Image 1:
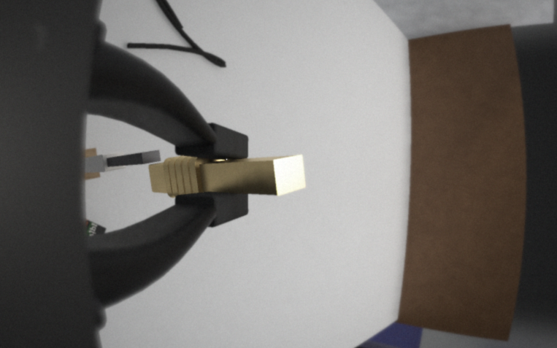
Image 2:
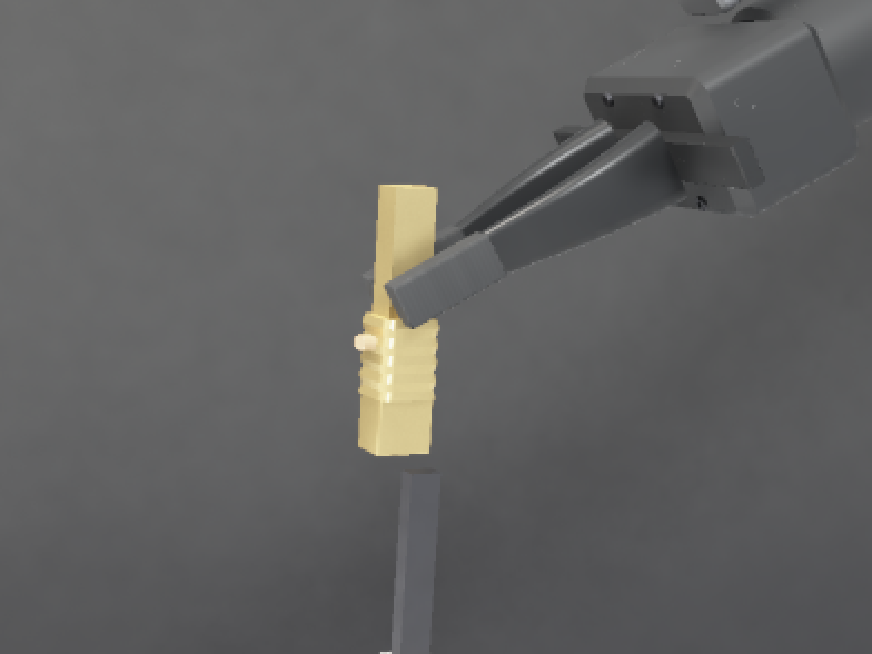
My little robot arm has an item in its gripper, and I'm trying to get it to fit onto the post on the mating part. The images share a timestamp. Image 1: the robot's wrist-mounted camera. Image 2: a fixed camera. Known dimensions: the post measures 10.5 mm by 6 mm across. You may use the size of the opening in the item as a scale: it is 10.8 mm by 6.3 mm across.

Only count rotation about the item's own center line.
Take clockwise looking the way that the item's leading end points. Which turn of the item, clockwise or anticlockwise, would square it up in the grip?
Clockwise

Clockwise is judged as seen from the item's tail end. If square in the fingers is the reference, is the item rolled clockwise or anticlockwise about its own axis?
Anticlockwise
